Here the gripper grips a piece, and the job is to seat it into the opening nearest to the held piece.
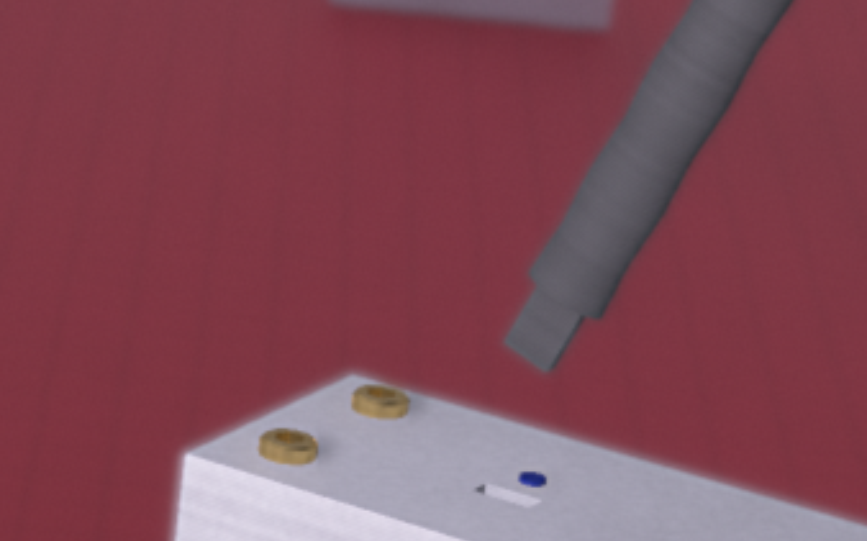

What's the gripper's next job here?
Swing the piece's upper end 21 degrees to the left and 2 degrees further from the camera, pivoting on its tip. Move the piece 0.3 cm nearer to the camera. Then slide it straight in.
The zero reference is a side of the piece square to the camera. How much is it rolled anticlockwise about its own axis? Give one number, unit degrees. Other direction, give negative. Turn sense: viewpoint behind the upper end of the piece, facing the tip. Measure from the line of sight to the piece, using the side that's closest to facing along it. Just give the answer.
-16
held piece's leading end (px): x=527, y=357
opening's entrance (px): x=507, y=495
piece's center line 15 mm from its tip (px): x=631, y=184
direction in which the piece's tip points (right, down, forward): [-0.41, 0.79, 0.45]
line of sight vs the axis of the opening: 69 degrees
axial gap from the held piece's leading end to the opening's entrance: 1.0 cm
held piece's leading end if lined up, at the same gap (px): x=525, y=370
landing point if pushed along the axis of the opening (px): x=510, y=481
